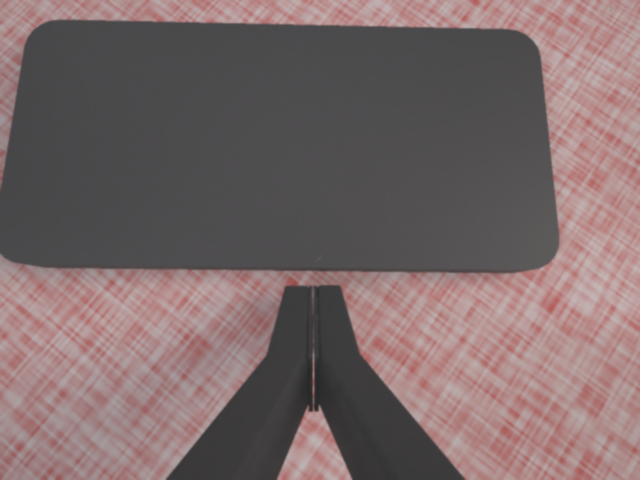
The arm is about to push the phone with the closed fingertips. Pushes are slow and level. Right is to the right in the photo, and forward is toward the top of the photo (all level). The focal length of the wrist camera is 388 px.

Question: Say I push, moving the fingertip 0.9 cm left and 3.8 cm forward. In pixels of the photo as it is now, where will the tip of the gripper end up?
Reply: [284, 182]

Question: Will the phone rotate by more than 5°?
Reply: No
